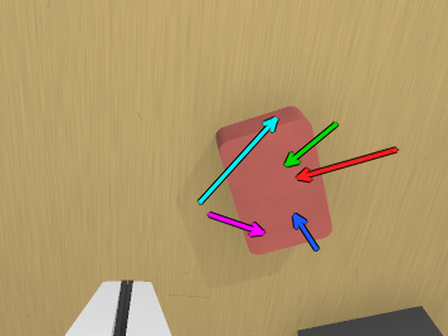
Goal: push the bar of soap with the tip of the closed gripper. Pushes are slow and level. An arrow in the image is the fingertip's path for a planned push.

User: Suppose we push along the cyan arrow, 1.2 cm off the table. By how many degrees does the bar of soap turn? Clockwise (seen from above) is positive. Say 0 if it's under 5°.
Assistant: 42
